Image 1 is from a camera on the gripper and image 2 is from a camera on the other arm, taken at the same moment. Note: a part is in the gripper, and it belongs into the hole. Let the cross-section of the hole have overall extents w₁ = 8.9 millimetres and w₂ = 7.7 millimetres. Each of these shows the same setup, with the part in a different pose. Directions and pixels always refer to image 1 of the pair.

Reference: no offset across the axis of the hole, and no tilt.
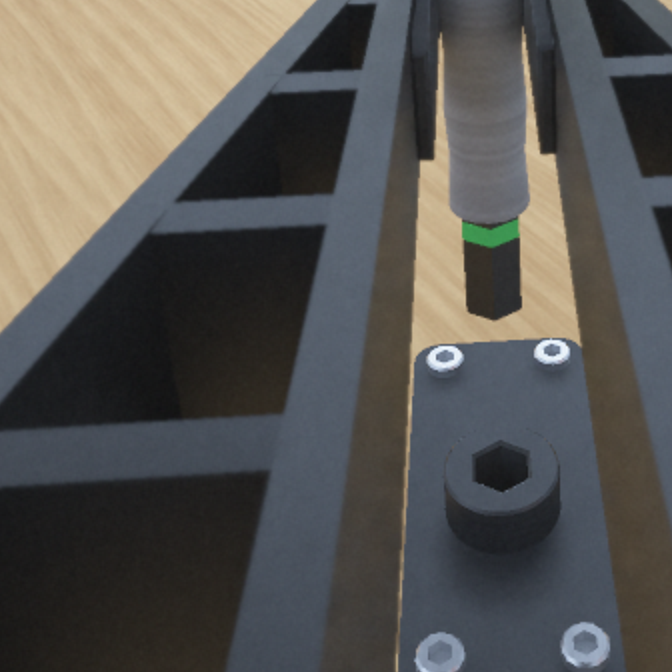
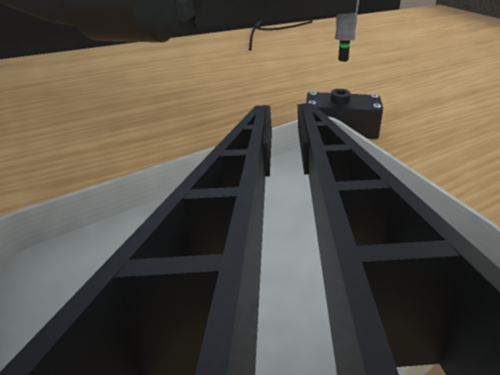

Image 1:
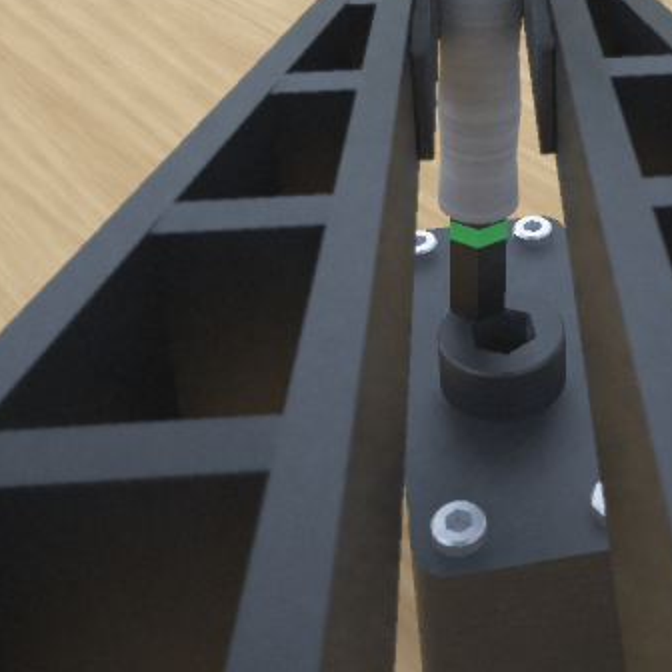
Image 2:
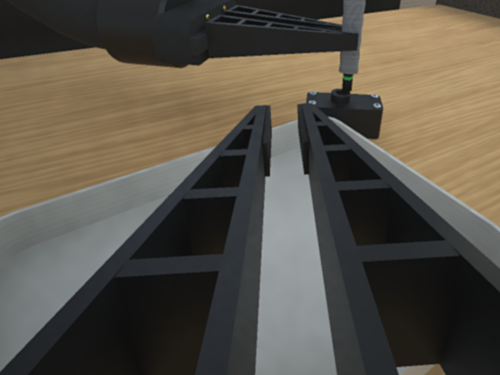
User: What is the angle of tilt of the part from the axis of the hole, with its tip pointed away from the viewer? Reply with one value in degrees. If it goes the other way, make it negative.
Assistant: 0
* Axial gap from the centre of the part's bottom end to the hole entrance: 0.9 mm

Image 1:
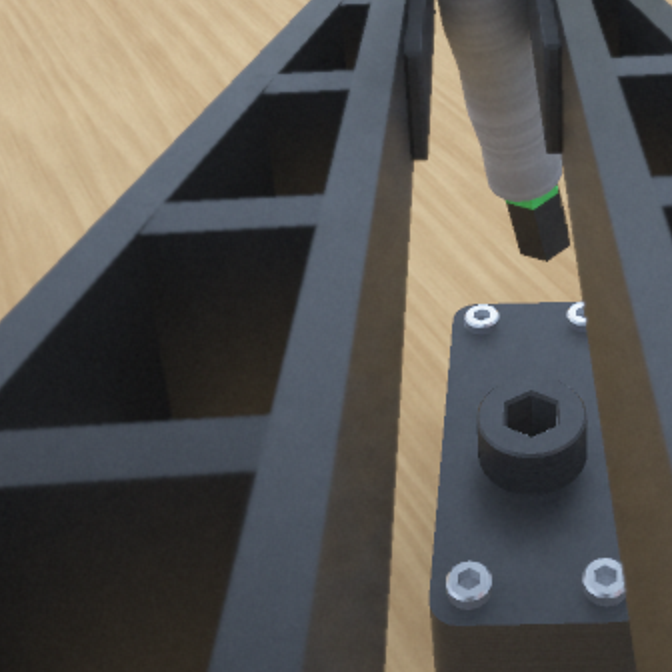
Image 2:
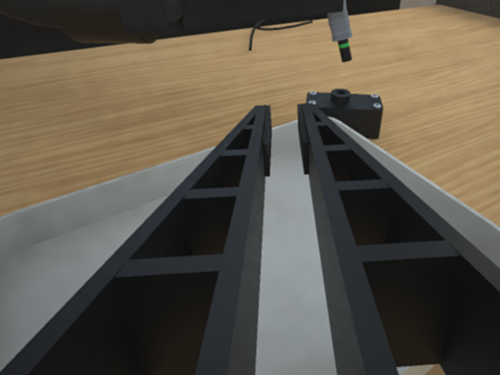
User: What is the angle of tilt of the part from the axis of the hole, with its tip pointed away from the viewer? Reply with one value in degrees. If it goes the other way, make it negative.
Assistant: +16
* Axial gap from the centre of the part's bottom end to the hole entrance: 29.9 mm

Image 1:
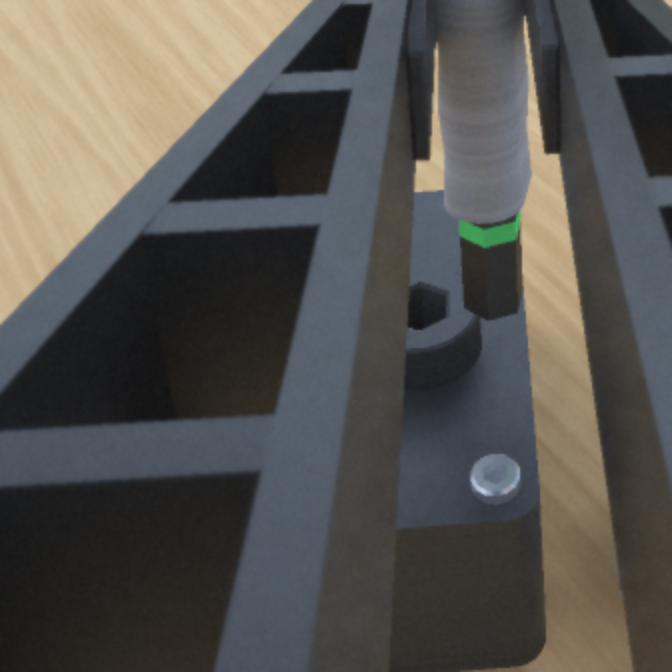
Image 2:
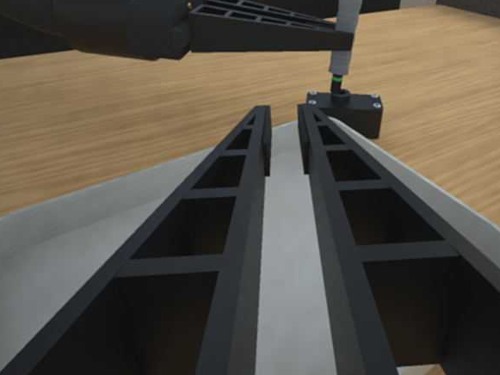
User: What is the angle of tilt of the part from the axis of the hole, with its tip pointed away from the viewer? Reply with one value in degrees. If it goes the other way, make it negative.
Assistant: -5
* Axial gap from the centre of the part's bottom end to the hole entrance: 4.9 mm

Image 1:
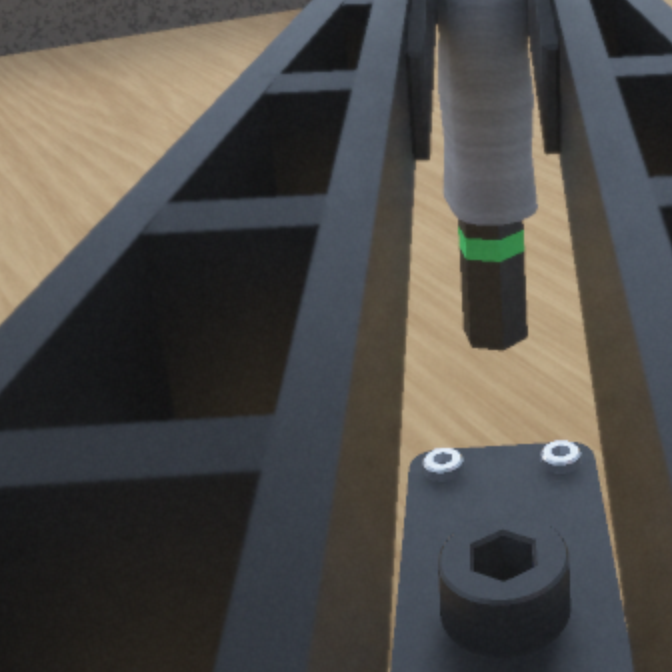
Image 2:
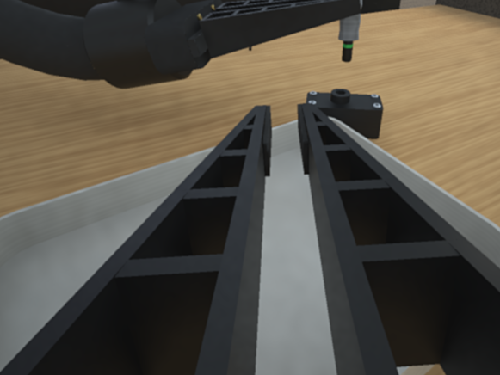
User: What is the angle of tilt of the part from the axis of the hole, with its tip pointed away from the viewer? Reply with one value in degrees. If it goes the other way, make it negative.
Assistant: 0
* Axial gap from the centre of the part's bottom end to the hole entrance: 29.2 mm

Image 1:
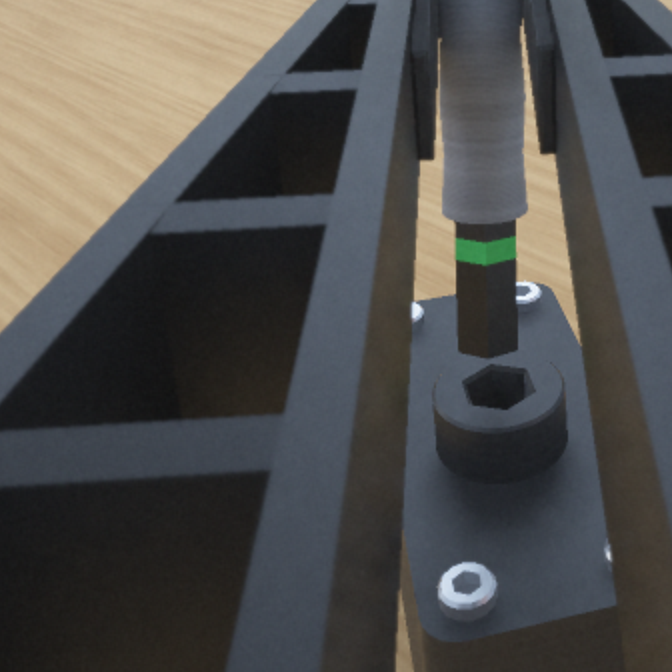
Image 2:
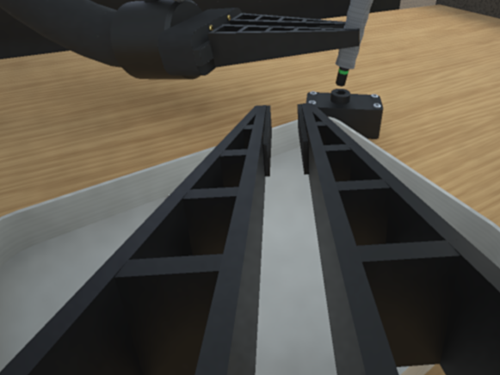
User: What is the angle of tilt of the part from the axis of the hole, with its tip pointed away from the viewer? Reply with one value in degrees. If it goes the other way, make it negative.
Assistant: -9
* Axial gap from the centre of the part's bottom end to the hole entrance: 7.0 mm
